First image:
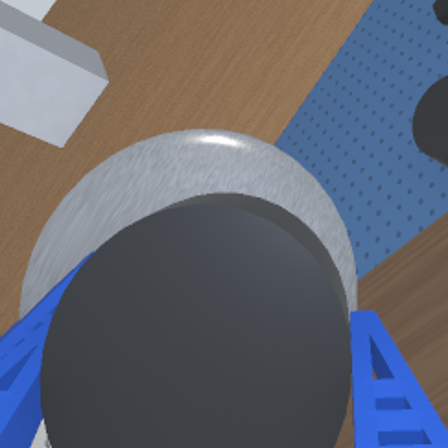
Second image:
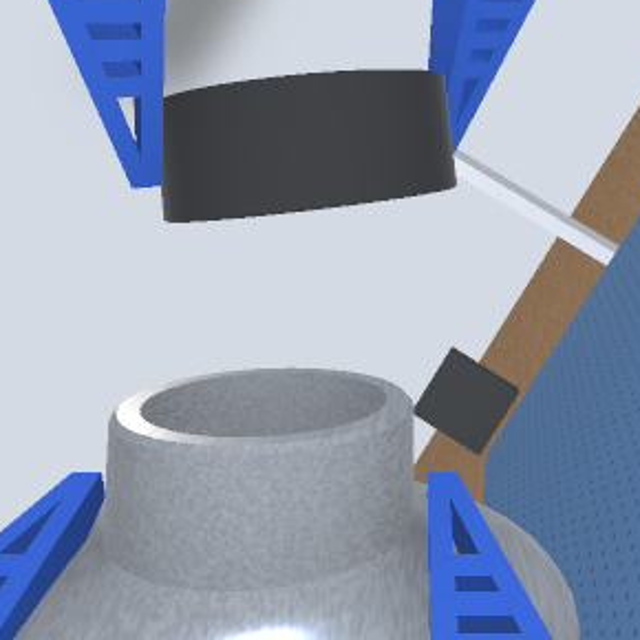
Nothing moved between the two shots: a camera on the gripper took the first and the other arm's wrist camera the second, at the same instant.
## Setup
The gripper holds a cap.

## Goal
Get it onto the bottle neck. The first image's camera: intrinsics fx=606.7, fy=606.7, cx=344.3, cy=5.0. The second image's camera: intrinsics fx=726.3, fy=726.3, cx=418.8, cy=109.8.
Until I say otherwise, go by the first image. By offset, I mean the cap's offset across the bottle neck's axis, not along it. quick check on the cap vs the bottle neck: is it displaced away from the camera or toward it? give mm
toward the camera, 10 mm
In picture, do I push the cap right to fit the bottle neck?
No
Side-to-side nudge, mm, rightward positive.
-7 mm
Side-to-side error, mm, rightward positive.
7 mm
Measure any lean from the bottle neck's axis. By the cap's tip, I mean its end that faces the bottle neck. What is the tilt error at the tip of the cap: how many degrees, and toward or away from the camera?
2° toward the camera
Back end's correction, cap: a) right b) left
a
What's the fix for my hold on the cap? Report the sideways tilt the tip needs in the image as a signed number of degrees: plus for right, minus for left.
-7°
